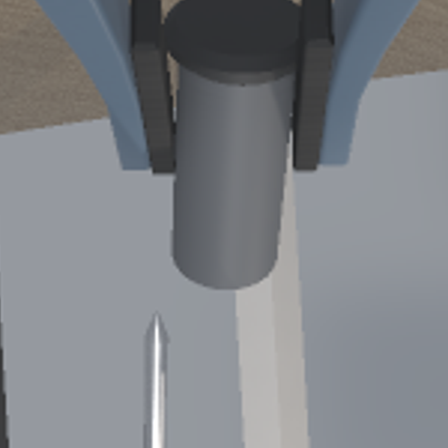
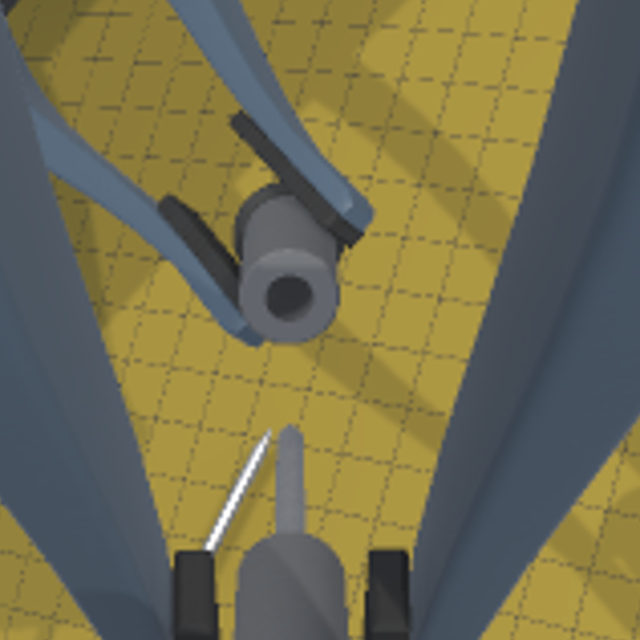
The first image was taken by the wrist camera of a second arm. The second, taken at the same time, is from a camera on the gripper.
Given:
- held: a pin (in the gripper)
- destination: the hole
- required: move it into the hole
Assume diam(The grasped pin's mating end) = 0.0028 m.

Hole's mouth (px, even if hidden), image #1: (224, 255)
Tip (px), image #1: (157, 312)
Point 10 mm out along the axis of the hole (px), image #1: (220, 318)
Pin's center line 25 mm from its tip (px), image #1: (154, 441)
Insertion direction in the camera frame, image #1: [0.07, -0.69, -0.72]
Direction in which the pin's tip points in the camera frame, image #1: [0.07, -0.69, -0.72]
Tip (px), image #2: (290, 425)
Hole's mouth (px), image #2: (289, 298)
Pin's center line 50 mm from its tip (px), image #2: (291, 631)
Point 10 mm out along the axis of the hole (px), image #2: (289, 323)
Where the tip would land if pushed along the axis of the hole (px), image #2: (289, 378)
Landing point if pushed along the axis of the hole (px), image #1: (158, 213)
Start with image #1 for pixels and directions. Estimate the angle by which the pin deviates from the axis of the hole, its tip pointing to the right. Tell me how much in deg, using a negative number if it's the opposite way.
0.1
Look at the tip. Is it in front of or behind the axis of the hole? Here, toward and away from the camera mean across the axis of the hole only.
Behind
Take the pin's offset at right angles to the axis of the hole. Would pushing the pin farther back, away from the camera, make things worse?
Yes
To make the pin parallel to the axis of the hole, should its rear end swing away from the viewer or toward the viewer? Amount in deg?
Toward, 0.1 degrees
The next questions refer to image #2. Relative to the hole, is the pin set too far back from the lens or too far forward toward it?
Too far back from the lens, 9.7 mm.
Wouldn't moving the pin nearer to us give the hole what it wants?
Yes
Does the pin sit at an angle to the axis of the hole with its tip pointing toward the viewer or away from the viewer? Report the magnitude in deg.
Toward, 0.2 degrees
